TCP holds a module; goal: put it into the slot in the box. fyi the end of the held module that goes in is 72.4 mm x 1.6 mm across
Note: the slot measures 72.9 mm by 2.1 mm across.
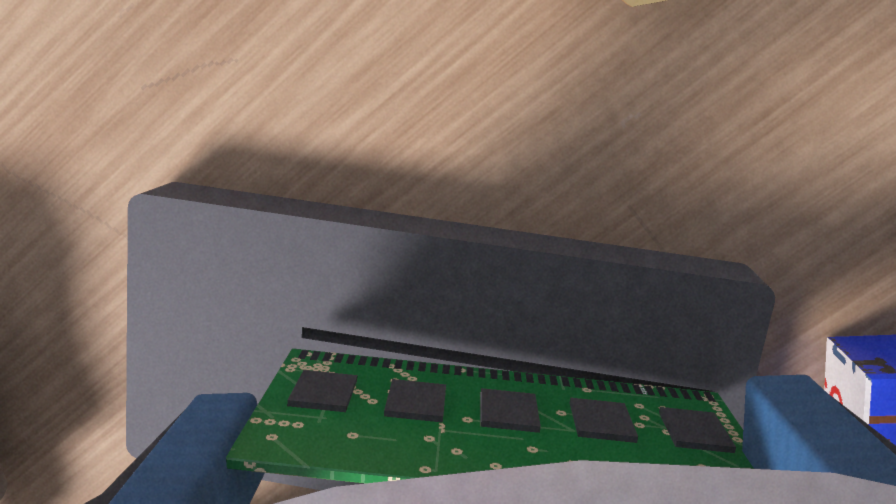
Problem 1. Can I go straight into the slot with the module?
No. Tilt the module's rear end 4° left, pivoting on its leading end. Then push it straight in.
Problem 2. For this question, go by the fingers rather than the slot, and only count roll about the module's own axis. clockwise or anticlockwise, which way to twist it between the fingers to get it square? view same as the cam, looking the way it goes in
anticlockwise
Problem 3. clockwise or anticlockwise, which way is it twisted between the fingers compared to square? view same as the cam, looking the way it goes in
clockwise
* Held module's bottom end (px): [503, 374]
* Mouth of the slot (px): [505, 364]
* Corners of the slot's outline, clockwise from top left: [307, 327], [711, 390], [709, 401], [306, 338]
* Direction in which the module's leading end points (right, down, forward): [0.04, -0.27, 0.96]
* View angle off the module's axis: 25°
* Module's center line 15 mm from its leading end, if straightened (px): [500, 415]
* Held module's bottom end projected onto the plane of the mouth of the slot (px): [504, 365]
